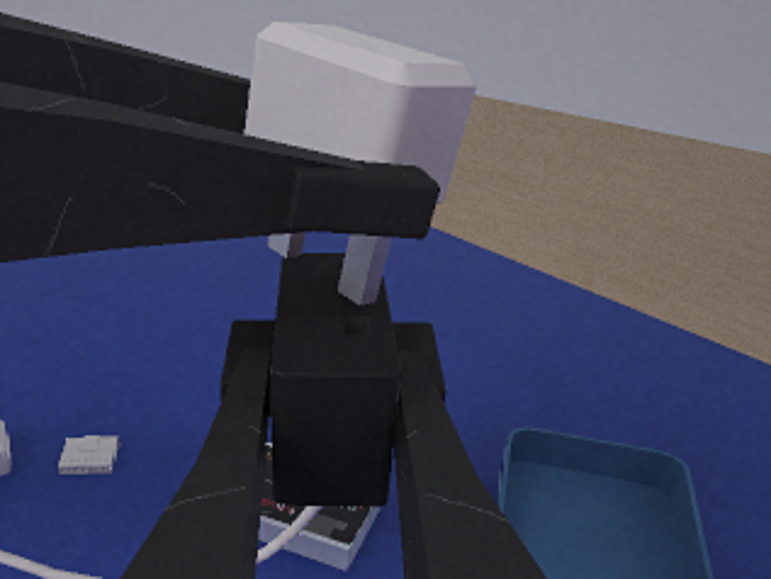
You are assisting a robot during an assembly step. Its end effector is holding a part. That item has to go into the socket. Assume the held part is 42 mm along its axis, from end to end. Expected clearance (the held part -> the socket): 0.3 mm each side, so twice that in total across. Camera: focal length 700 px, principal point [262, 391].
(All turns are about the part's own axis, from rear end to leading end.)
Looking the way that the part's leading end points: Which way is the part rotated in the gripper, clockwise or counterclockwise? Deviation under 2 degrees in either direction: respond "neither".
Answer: counterclockwise
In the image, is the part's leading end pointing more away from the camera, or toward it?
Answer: away
